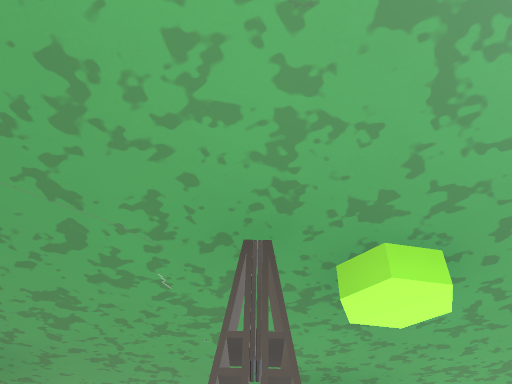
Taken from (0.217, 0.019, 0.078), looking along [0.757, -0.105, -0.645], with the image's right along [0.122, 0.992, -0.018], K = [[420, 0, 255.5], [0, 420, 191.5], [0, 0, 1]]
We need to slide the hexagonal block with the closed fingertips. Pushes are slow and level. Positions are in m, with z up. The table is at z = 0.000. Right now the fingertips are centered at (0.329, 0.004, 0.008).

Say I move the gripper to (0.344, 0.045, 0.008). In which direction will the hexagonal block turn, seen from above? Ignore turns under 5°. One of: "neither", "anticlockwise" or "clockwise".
clockwise

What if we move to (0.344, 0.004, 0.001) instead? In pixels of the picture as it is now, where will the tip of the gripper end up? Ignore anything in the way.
(260, 259)
